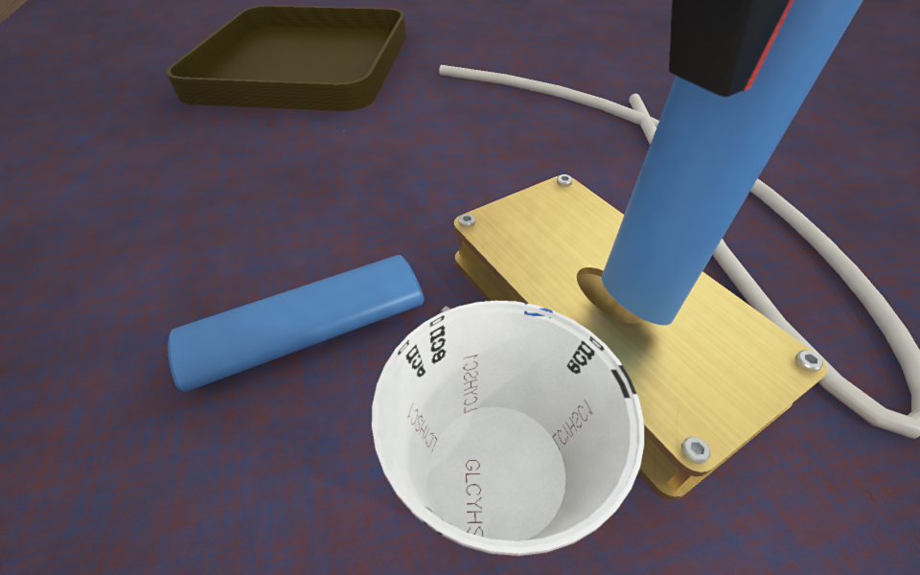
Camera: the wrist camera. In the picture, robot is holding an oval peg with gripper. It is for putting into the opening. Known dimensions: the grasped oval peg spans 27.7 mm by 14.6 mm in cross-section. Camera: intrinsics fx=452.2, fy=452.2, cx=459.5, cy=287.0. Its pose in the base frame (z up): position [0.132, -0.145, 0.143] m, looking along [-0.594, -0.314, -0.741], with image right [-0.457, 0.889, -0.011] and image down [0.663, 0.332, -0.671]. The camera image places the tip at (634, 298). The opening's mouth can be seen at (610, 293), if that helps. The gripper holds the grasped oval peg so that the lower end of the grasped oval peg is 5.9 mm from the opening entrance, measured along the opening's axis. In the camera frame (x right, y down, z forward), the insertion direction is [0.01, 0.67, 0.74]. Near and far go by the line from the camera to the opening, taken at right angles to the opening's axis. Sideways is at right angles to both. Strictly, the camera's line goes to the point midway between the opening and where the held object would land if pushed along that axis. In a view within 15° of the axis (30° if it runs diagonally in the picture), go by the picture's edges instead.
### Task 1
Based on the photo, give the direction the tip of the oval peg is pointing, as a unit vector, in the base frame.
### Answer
[0.05, -0.03, -1.00]
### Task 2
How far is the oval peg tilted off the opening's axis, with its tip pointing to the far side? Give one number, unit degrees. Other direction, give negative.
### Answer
-3
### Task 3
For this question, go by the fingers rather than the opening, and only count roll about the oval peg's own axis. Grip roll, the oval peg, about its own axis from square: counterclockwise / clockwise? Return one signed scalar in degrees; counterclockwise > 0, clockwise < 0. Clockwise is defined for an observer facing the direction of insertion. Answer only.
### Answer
0
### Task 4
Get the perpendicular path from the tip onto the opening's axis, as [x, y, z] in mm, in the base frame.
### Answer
[-4.1, -8.0, 0.0]
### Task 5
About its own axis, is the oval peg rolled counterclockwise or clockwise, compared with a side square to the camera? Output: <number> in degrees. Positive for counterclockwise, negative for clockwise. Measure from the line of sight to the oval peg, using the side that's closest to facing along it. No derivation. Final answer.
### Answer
-24
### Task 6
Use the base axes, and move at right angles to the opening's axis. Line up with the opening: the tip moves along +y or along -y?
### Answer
-y
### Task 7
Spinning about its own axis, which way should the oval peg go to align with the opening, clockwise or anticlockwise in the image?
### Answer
It should go clockwise.
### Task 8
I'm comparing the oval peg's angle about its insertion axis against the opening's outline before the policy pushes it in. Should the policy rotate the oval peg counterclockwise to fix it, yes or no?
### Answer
No.
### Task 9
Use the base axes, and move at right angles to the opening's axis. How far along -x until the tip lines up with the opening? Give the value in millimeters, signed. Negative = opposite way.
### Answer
4
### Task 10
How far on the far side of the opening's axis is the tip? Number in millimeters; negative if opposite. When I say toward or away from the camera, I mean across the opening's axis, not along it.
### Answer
-4
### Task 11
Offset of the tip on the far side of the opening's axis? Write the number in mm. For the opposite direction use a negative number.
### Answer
-4
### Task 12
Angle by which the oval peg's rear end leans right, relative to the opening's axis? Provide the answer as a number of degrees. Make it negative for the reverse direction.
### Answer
2
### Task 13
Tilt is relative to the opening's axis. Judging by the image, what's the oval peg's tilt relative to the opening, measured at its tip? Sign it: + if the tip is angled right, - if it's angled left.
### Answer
-2°
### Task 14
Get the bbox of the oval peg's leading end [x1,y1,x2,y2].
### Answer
[604, 274, 667, 324]
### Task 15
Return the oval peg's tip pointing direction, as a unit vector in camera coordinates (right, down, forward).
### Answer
[-0.04, 0.69, 0.72]
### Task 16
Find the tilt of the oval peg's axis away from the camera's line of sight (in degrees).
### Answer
48 degrees
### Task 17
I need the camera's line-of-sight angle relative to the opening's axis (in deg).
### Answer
44 degrees
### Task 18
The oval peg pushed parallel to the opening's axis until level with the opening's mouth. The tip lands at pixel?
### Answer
(630, 309)
